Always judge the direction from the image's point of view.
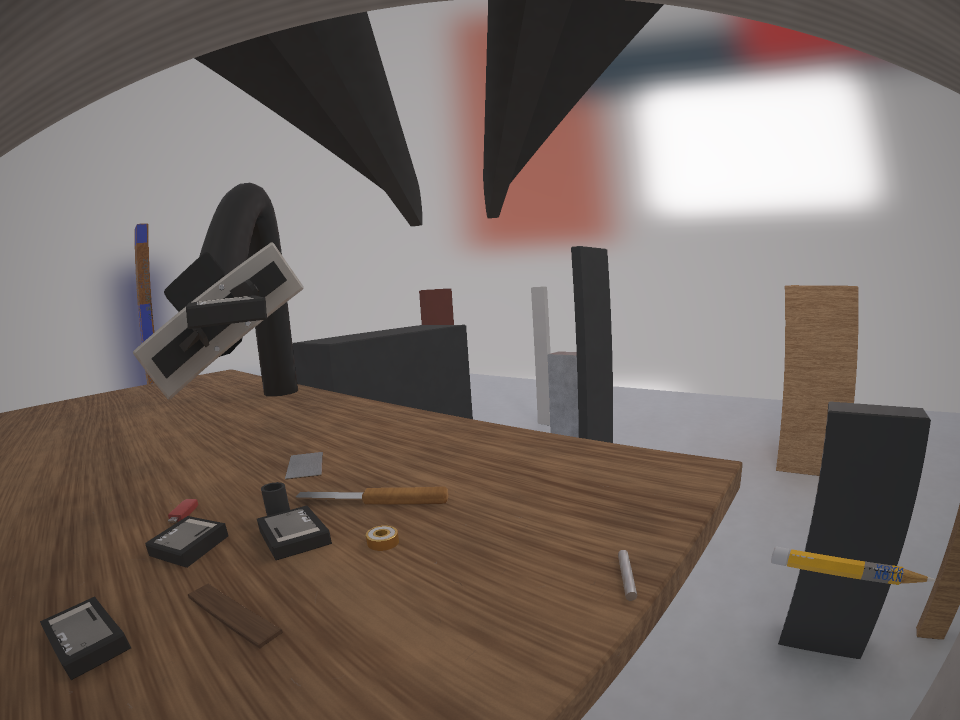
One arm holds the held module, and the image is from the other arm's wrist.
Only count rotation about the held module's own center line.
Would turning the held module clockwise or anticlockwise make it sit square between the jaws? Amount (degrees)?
31 degrees anticlockwise
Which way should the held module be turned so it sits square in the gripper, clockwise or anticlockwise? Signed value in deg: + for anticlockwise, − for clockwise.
31
